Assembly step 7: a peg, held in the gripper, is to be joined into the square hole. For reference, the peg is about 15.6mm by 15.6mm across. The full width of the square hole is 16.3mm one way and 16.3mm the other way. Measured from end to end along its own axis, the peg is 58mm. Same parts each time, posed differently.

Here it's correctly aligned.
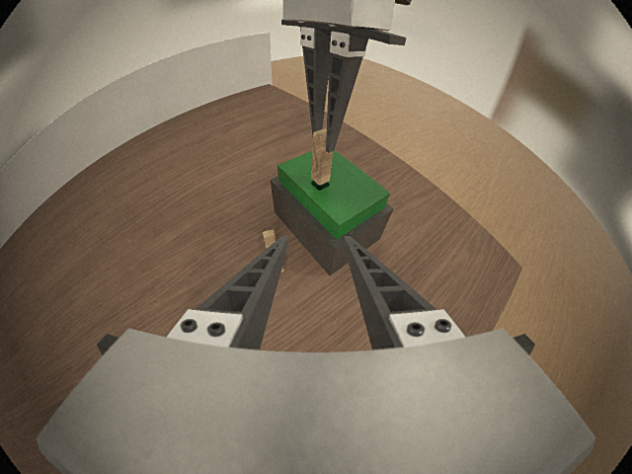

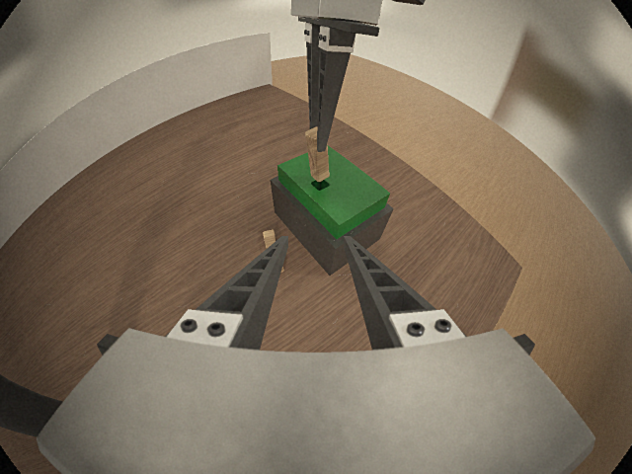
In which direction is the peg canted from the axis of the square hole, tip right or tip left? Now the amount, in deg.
6.7 degrees right

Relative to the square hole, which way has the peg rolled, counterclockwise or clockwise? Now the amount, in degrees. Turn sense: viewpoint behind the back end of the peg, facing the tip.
2.3 degrees clockwise

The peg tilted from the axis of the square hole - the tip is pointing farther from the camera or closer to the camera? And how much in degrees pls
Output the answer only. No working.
5.9 degrees farther

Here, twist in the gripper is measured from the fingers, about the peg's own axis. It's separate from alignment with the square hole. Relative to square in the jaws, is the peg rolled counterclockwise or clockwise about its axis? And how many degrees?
18.3 degrees counterclockwise

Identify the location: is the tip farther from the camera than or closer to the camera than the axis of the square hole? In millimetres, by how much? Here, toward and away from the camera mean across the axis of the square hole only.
1.6 mm farther

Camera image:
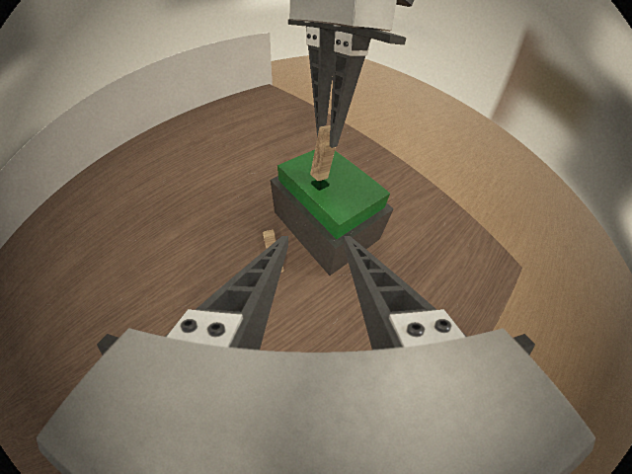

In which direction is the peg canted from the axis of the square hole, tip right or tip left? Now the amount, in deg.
6.8 degrees left

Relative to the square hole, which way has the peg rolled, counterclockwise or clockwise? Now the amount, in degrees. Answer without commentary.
1.4 degrees clockwise

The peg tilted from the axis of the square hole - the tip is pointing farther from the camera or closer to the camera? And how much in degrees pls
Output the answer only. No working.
5.7 degrees closer

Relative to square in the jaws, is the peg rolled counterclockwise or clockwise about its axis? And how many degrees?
0.0 degrees

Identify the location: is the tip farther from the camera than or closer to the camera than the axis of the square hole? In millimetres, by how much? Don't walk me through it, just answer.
5.1 mm farther

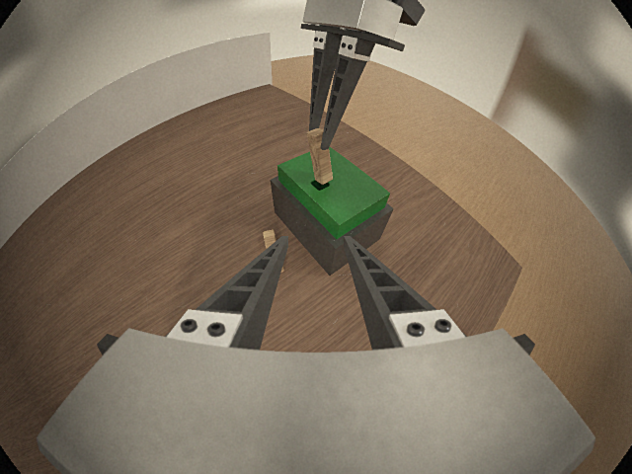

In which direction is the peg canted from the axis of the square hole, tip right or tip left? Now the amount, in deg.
11.4 degrees right

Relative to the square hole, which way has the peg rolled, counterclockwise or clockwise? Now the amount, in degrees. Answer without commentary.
1.7 degrees clockwise

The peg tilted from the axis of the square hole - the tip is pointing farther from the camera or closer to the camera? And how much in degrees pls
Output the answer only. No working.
7.6 degrees closer

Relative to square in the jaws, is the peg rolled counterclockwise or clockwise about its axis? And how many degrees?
4.5 degrees counterclockwise

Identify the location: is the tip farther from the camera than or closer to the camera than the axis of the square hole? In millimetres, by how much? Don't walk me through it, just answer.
4.4 mm farther

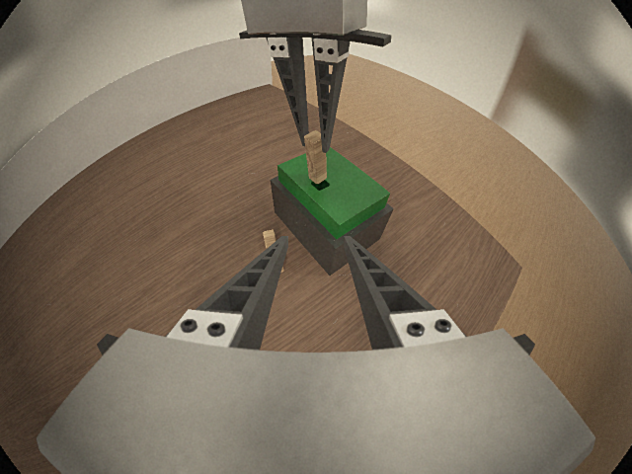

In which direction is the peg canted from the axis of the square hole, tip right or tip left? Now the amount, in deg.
5.3 degrees right

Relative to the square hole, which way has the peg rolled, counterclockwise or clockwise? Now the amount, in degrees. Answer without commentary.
3.0 degrees counterclockwise

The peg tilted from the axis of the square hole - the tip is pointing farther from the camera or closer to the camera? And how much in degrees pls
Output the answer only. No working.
5.9 degrees farther

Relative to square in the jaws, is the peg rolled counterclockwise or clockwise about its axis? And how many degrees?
19.1 degrees clockwise

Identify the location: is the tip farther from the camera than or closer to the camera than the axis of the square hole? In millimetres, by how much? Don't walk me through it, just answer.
5.7 mm farther
